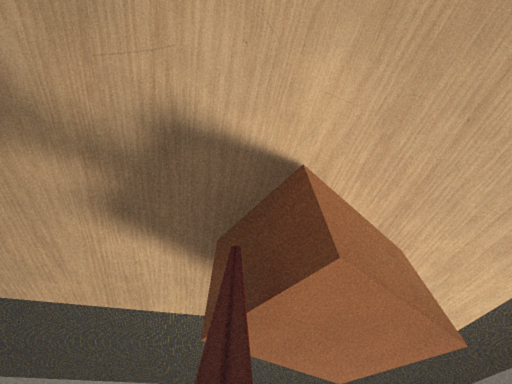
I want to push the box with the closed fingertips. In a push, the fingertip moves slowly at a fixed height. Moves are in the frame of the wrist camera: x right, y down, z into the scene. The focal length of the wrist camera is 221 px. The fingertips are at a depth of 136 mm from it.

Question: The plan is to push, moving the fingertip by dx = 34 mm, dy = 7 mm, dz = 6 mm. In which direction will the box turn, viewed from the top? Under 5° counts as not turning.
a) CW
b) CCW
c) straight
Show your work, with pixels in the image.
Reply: The push goes from (236, 249) to (290, 257).
In the image, it goes mostly right.
The center of mass is at (323, 285). Projected to the push's height, it's at (327, 299).
The push's line passes above the center of mass.
Pushing right, above the center of mass, turns it clockwise.
Answer: a

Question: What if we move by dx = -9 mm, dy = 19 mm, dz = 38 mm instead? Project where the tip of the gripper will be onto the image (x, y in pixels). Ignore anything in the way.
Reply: (228, 261)

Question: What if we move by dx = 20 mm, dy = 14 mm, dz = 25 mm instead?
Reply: (266, 259)

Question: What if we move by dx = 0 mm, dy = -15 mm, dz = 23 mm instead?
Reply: (239, 220)

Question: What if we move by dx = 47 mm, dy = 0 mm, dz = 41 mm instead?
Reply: (299, 235)

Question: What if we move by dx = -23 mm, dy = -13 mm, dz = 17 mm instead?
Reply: (205, 224)

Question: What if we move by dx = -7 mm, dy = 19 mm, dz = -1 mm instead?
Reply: (224, 280)

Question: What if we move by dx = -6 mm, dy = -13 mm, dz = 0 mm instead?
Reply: (226, 228)
